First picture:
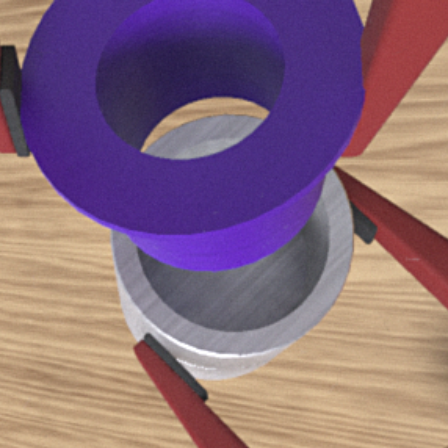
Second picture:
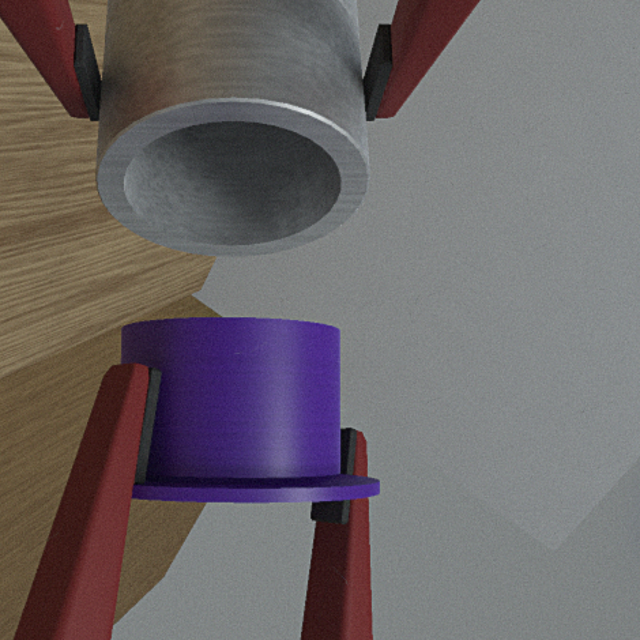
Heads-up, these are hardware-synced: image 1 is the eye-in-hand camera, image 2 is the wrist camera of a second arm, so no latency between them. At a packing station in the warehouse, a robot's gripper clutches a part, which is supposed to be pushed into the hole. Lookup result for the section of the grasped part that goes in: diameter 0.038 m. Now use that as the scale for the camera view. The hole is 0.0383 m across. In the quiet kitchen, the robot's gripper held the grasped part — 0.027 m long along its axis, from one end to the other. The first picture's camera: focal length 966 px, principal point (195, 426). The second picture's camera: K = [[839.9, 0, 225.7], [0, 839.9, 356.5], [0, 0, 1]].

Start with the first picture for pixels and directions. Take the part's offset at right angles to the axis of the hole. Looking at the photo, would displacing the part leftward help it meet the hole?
No
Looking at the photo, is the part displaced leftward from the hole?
Yes
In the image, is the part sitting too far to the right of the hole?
No
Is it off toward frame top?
Yes
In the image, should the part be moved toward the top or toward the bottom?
Bottom
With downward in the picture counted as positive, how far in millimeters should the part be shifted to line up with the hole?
+6 mm
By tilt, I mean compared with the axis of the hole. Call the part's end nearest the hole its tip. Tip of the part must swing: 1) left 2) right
1
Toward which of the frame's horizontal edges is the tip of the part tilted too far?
Toward the bottom edge
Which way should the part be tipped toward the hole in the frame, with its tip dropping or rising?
rising
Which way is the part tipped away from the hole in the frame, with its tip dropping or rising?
dropping
